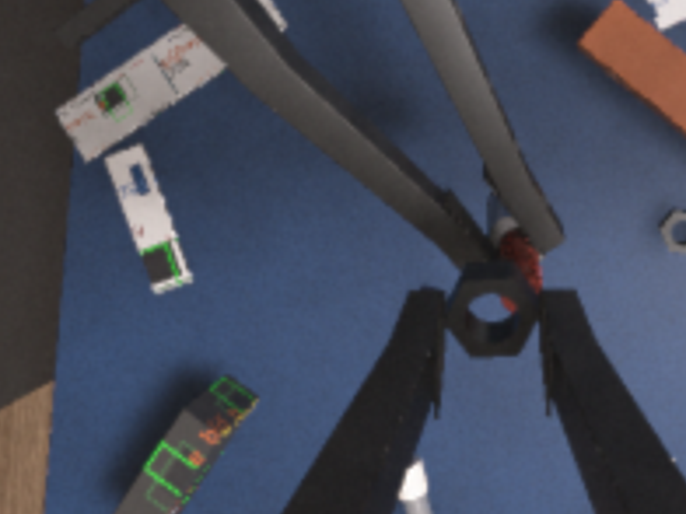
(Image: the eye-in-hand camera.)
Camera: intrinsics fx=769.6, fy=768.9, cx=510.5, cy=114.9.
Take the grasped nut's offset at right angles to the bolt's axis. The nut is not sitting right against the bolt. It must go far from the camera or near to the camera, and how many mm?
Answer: Far from the camera, by 10.2 mm.
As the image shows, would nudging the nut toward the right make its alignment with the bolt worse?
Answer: No
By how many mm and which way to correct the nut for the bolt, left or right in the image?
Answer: 7.3 mm right
